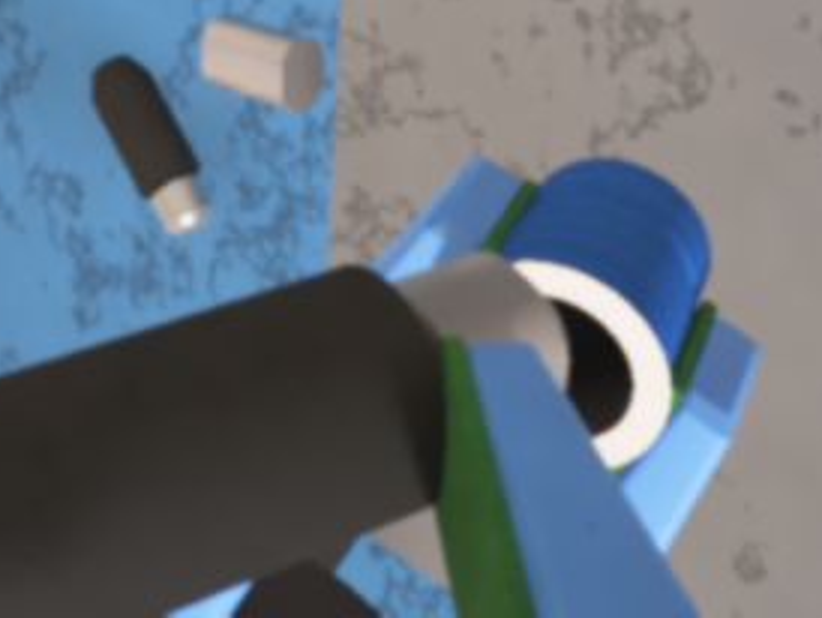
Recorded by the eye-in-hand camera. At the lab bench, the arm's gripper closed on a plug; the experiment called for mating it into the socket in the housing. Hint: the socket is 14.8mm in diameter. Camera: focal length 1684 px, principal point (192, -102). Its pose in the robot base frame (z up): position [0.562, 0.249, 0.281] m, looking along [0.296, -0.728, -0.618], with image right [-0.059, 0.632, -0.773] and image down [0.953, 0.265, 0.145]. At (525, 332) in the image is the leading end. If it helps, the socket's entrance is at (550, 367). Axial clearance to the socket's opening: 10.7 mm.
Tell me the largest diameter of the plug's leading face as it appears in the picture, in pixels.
131 px

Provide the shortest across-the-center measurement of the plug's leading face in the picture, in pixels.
70 px

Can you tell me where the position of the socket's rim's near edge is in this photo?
(584, 307)

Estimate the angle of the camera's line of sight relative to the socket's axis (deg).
38 degrees

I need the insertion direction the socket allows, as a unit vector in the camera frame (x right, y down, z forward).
[0.46, -0.31, 0.83]

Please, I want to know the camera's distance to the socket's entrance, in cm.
15.6 cm

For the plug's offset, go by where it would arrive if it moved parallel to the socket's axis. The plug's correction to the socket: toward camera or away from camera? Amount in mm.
Away from camera, 10 mm.

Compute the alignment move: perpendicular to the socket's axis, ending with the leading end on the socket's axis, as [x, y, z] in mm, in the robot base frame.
[10.4, -0.3, -0.8]

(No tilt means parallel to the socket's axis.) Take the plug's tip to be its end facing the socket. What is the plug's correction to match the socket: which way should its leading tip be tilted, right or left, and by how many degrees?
Left, 32 degrees

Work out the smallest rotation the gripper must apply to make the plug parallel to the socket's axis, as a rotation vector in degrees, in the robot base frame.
[-33, 1, 3]

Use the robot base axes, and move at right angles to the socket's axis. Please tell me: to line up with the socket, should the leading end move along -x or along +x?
+x
